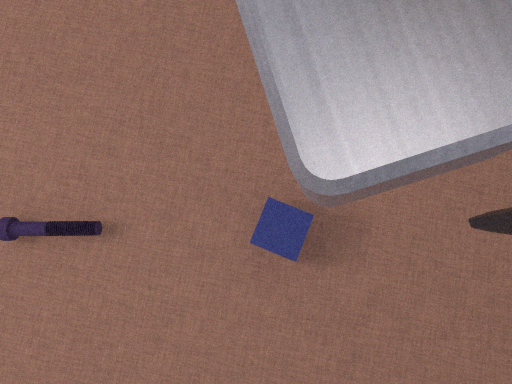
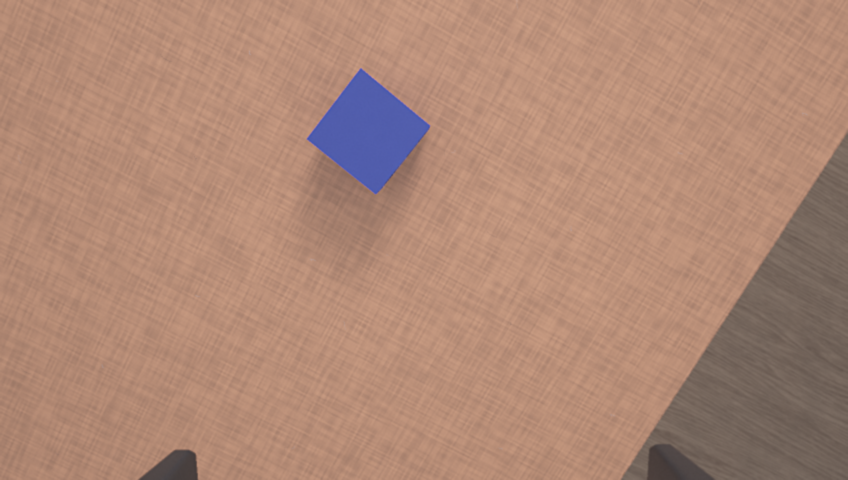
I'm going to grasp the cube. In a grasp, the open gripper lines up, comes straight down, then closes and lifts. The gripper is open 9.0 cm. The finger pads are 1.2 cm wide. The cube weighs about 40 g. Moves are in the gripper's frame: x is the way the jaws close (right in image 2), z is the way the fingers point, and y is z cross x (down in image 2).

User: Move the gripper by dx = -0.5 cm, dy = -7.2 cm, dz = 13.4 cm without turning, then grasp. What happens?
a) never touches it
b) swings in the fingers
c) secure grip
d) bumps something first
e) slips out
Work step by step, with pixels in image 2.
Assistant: Open fingertips: [302, 132] and [513, 130]
Their height above the table: 2.2 cm
Way in: clear.
The fingers overlap it by 1.4 cm from their tips.
Width at the pads: 4.8 cm
Once gripped, the pads press on it head-on.
Weight: about 40 g
Center of mass: [372, 133], 0.1 cm horizontally from the middle of where it's gripped
The pads can hold that.
Answer: c
